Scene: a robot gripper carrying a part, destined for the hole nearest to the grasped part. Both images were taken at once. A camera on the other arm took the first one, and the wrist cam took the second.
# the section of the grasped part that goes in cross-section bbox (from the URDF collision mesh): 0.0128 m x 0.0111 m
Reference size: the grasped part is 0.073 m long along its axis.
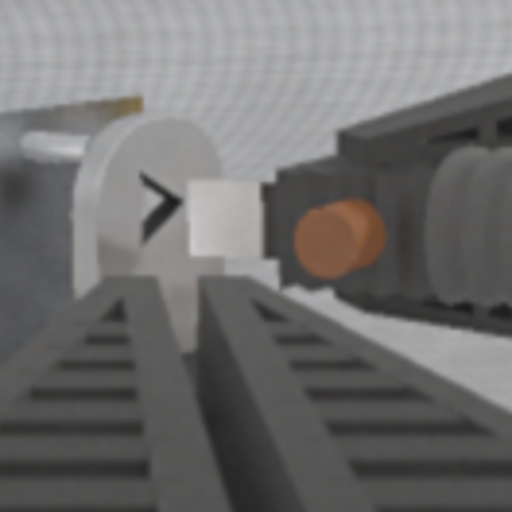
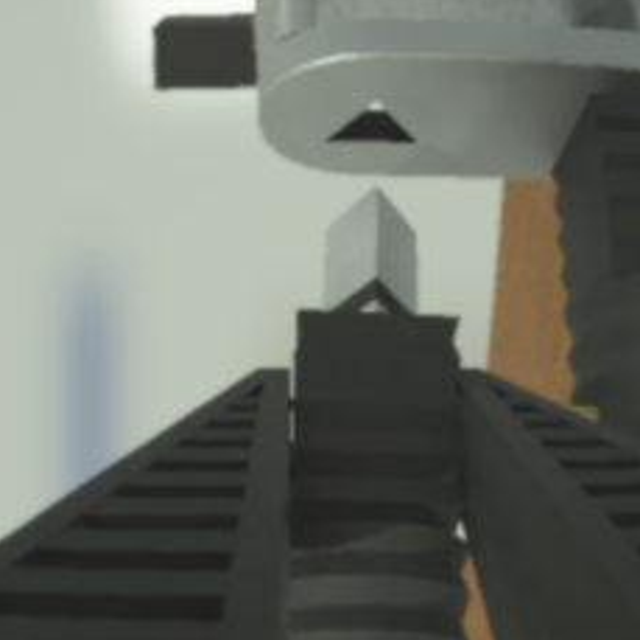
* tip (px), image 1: [199, 214]
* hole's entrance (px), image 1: [156, 207]
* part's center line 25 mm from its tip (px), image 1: [331, 219]
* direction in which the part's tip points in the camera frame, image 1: [-0.80, -0.08, 0.59]
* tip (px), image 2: [373, 214]
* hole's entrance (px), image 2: [372, 129]
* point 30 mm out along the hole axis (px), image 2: [378, 334]
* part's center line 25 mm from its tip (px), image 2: [371, 381]
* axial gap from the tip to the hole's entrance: 12.1 mm
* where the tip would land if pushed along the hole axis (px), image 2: [370, 136]
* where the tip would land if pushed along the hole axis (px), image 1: [148, 207]
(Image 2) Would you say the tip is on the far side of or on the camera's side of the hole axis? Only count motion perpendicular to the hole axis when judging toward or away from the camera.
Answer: far side
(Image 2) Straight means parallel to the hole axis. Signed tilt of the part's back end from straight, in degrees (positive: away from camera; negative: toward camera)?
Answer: -10°
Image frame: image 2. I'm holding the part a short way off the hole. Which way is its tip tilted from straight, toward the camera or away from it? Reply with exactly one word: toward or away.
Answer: away
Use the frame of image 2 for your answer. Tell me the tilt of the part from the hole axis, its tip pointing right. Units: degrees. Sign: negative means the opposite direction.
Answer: 2
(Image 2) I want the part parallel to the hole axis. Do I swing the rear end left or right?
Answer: right
